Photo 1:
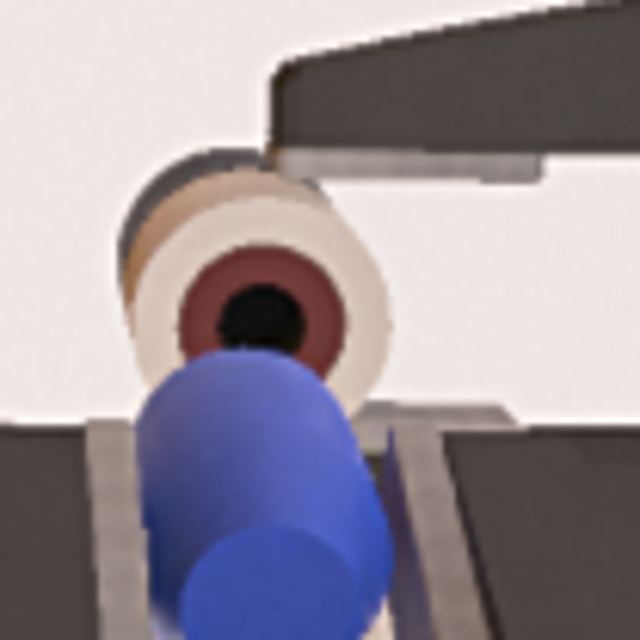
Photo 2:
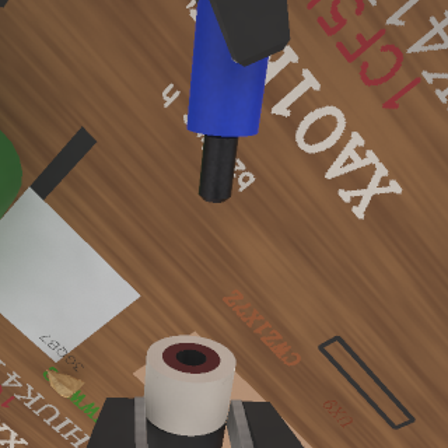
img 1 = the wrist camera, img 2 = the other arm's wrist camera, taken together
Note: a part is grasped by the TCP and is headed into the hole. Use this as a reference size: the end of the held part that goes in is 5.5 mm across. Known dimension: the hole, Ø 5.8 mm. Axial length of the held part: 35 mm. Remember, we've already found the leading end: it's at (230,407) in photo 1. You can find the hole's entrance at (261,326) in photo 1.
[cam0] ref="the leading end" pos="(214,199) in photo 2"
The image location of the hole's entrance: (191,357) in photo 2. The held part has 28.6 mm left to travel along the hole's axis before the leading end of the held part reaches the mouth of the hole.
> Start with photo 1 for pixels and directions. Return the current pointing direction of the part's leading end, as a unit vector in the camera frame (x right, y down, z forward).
[0.06, -0.20, 0.98]
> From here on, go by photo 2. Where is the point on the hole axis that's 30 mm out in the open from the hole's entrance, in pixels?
(209,199)
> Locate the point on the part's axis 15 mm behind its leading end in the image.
(225,103)
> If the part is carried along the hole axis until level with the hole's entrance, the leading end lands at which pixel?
(196,345)
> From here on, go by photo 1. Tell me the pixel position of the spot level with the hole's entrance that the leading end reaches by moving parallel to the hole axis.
(191,302)
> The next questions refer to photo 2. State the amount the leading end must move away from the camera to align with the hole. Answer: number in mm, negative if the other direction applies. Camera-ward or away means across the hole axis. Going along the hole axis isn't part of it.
-4.7
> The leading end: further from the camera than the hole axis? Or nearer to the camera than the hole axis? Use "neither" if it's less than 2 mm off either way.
further
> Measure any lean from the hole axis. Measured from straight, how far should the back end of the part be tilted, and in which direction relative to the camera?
2°, toward the camera
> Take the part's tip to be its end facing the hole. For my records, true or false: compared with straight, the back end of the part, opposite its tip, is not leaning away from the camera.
False
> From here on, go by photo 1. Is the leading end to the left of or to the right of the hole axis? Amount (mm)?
4.5 mm left
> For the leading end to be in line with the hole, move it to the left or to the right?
right
